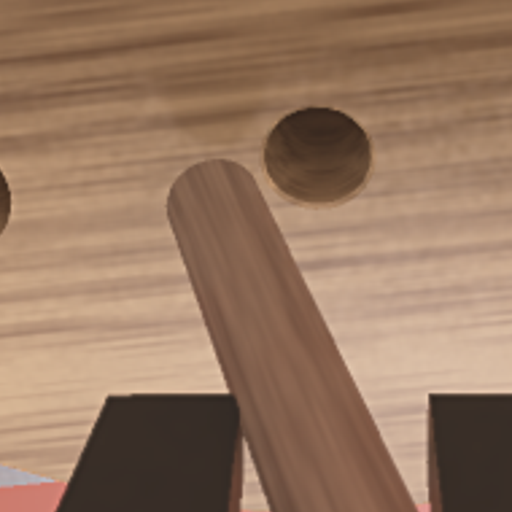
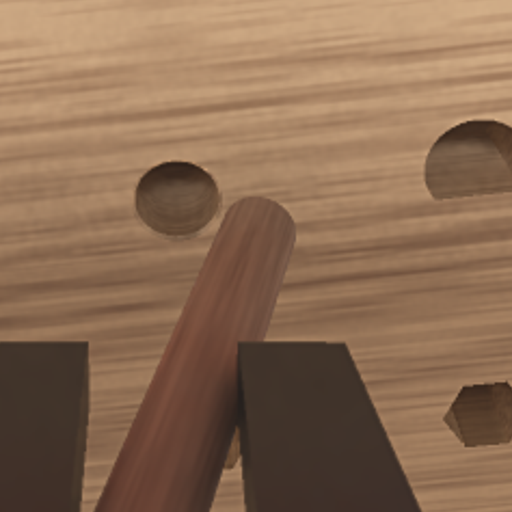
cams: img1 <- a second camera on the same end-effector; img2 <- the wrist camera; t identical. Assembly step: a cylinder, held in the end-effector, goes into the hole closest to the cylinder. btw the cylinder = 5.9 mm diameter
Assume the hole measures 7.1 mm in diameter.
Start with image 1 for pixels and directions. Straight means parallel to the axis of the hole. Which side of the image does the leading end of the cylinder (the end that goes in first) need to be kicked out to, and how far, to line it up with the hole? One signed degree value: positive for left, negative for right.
-16°
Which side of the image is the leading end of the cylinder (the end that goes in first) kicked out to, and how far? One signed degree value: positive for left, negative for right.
16°
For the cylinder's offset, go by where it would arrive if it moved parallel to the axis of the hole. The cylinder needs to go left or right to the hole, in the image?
Right
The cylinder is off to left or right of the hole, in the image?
Left
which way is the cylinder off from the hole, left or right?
left
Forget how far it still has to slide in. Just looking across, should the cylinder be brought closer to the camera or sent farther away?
closer
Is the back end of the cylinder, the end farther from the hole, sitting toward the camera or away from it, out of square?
Toward the camera
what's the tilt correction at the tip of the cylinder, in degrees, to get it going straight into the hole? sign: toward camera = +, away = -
+2°
